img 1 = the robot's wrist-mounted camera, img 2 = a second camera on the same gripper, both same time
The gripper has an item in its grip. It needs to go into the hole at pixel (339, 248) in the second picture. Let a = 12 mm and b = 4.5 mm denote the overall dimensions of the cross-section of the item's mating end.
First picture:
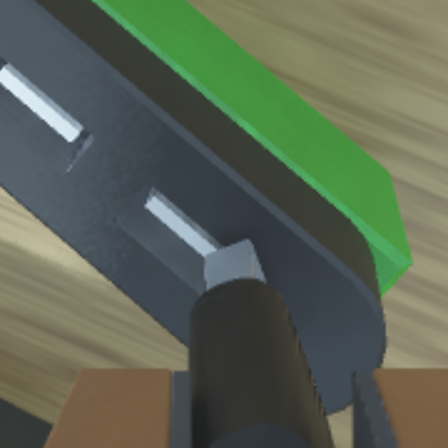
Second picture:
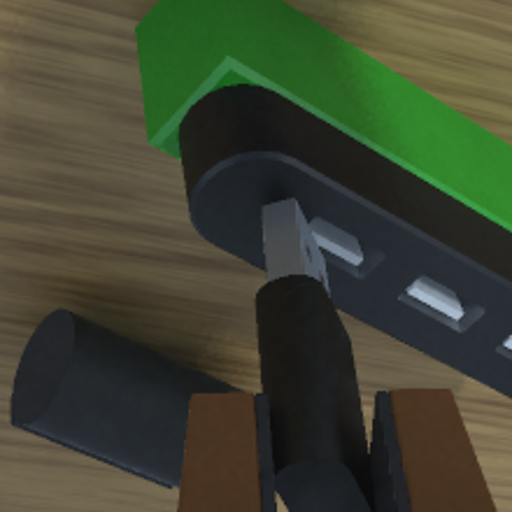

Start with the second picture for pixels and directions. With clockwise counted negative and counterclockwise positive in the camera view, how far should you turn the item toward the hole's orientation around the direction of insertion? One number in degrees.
+30°
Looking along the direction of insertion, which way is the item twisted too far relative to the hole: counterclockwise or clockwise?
clockwise
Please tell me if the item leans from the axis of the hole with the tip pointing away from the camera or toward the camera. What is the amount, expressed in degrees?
toward, 2 degrees
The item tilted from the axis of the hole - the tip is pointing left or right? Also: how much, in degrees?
right, 6 degrees
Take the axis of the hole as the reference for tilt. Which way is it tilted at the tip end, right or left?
right
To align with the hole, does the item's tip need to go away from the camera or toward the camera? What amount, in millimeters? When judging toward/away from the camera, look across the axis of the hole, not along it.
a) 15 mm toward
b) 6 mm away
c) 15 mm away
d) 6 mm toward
b
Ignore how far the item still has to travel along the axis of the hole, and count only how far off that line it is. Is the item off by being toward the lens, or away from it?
Toward the lens, 6 mm.
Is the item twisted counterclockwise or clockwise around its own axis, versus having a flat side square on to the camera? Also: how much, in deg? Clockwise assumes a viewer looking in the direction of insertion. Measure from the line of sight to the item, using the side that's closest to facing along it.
counterclockwise, 14 degrees
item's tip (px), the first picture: (249, 306)
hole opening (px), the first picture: (181, 245)
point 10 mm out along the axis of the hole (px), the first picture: (168, 297)
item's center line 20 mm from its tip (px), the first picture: (265, 429)
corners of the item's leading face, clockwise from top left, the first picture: (204, 254), (249, 237), (294, 359), (248, 375)
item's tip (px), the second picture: (292, 232)
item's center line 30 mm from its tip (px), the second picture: (323, 480)
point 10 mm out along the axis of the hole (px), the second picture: (360, 314)
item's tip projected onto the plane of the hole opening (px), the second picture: (290, 224)
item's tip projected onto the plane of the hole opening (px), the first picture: (250, 299)
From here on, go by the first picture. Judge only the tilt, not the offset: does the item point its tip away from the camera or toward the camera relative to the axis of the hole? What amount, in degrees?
away, 4 degrees
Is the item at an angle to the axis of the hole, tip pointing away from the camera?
yes
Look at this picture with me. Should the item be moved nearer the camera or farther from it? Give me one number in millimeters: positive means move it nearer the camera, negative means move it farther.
+4 mm
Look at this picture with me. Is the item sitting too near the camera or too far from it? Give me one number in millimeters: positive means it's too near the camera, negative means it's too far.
-4 mm
